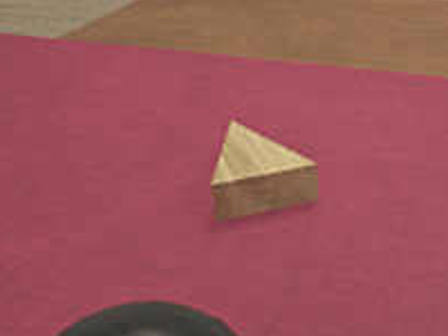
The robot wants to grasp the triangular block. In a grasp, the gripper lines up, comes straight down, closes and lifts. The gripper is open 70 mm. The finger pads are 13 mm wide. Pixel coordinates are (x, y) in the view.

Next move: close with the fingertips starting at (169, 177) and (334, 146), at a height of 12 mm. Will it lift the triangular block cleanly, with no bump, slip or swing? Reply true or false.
true
